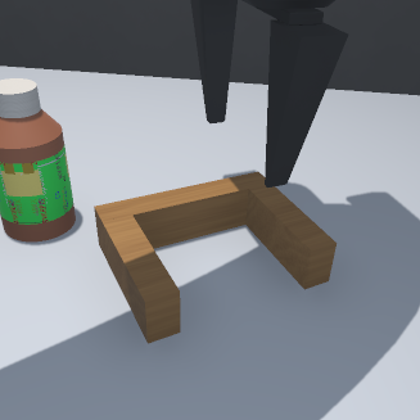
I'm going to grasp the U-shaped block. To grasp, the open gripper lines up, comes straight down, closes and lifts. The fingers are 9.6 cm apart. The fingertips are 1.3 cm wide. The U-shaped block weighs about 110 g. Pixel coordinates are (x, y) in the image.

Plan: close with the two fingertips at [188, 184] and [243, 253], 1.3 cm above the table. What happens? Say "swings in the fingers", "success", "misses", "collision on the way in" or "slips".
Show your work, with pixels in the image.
Way in: clear.
The fingers overlap it by 2.0 cm from their tips.
Width at the pads: 1.9 cm
Once gripped, the pads press on it head-on.
Weight: about 110 g
Center of mass: [204, 234], 3.3 cm horizontally from the middle of where it's gripped
The pads can hold that.
Answer: success
